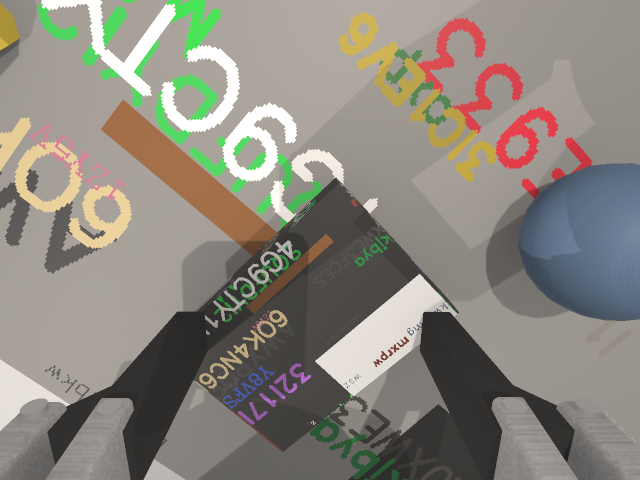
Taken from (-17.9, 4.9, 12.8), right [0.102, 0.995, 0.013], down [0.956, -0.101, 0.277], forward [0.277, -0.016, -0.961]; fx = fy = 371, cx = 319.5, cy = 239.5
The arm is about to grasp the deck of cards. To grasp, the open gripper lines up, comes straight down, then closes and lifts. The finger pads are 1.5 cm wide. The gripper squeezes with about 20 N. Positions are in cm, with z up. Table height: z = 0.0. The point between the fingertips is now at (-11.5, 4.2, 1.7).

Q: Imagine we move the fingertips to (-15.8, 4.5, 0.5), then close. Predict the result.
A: It slips out as the fingers close.

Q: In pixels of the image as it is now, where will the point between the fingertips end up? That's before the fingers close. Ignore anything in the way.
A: (309, 198)

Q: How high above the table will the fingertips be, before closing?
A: 0.5 cm
